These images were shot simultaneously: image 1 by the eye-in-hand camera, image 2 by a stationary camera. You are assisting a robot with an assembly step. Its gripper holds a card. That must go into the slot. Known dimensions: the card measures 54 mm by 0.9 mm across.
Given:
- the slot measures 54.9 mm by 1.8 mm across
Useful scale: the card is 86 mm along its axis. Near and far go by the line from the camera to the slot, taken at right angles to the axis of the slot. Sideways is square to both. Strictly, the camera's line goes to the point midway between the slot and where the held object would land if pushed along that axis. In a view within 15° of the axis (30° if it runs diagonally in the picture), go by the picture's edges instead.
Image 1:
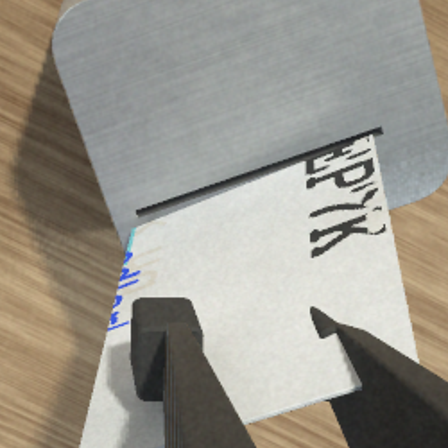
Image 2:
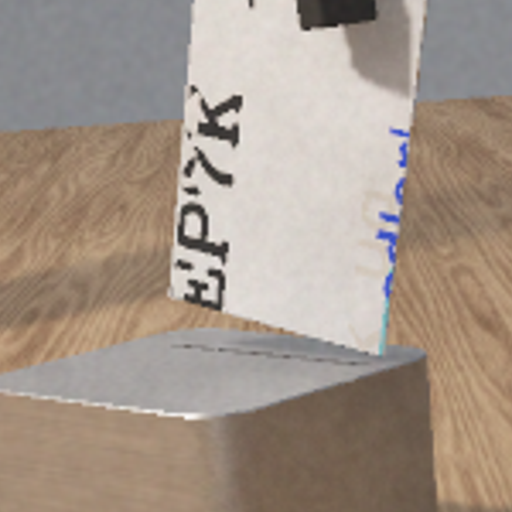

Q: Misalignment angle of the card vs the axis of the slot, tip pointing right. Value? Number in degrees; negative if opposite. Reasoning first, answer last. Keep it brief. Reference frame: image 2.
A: Tip at (273,326)
50 mm back along its center line: (299,73)
If it were straight, that would be at (250,71)
The difference has a component of 48.8 px right
At about 5.17 px/mm, that's 48.8 / 5.17 = 9.4 mm
Its tail end leans asin(9.4 / 50) = 11° that way, so its tip points left
So: -11

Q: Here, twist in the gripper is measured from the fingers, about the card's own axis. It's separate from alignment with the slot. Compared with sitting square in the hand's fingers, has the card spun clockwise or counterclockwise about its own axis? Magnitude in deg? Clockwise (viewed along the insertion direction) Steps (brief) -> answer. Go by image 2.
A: Across its tip, its midline runs from (175,298) to (377,355)
Square in the fingers, that would run from (222,295) to (330,359)
So it's rolled about 28° counterclockwise
So: Counterclockwise, 28°

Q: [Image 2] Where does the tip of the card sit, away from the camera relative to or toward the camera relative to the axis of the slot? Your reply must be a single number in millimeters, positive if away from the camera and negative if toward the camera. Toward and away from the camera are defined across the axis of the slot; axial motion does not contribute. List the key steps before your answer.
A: Image 2: tip at (273,326), slot at (266,354)
Image 1: tip at (247,185), slot at (257,173)
Let g be the gap along the axis, d the offset away from image 2's camera, and s the offset to the right in image 2
s ≈ 2.0 mm
In image 2 it looks 5.6 mm out along the axis: 0.98 g + 0.19 d = 5.6
In image 1 it looks 1.4 mm out along the axis: 0.29 g + 0.77 d + 0.56 s = 1.4
Solving: g = 6.1 mm, d = -1.9 mm
So: -1.9

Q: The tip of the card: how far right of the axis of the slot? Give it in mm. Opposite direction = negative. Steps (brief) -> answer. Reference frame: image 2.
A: Tip at (273,326), slot at (266,354)
Gap along the axis ≈ 6.0 mm
Pushed straight in, it lands at (276,355)
Its miss has a component of 10.1 px right
Scale that way ≈ 4.93 px/mm
Offset = 10.1 / 4.93 = 2.0 mm
So: 2.0

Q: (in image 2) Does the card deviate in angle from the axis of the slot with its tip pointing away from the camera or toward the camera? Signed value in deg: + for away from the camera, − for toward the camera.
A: 3

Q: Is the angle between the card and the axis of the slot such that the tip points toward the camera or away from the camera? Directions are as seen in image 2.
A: Away

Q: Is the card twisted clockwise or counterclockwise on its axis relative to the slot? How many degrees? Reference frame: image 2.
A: Counterclockwise, 6°
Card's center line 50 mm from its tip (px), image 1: (242,303)
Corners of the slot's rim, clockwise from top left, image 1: (137,209), (379,127), (381,135), (140,217)
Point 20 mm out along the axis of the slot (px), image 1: (269,199)
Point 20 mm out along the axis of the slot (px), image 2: (256,256)
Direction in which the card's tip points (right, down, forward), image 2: [-0.13, 0.93, 0.34]
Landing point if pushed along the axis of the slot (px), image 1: (244,177)
